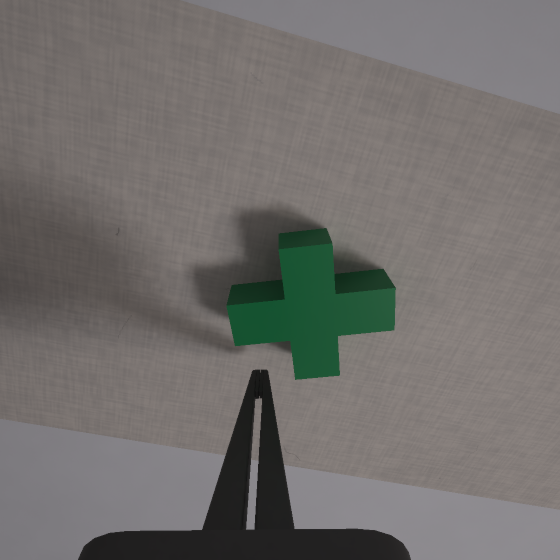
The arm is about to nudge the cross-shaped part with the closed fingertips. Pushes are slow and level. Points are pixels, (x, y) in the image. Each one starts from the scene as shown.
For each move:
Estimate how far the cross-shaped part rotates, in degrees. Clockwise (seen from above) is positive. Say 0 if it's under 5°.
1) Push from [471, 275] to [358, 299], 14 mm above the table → 0
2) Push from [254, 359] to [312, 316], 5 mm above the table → -17
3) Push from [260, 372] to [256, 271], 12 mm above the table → 44
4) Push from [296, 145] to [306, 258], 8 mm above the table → 0
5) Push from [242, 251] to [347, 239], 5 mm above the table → 42
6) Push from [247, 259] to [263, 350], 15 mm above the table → -39
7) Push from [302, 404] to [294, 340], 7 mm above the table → 8
